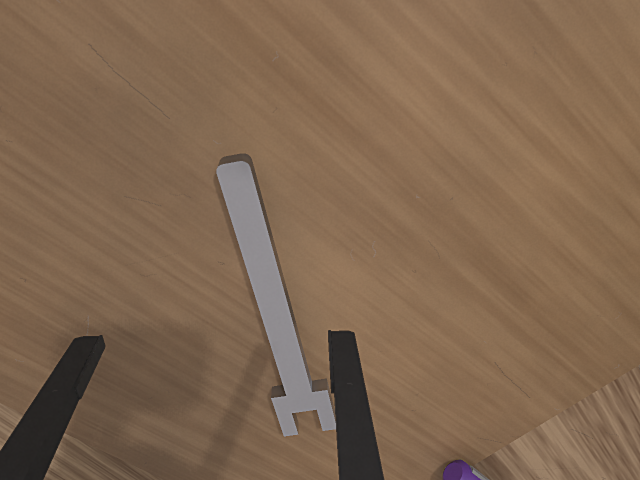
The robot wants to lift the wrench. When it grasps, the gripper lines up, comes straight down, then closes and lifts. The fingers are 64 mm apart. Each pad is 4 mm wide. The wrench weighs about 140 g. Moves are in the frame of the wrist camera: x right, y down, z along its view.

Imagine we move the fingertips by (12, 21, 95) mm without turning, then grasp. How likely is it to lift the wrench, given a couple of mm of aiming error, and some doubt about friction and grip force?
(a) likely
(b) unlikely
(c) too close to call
c

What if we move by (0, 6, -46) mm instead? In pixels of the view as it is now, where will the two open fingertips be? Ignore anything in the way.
(9, 414) and (331, 406)

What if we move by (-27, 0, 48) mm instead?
(86, 316) and (256, 313)

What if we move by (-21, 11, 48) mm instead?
(101, 345) and (271, 341)

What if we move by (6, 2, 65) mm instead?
(184, 316) and (340, 312)

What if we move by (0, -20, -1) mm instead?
(103, 269) and (328, 265)

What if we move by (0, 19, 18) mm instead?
(127, 388) and (327, 384)

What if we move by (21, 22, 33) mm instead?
(203, 386) and (386, 382)

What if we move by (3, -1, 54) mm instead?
(169, 310) and (333, 306)
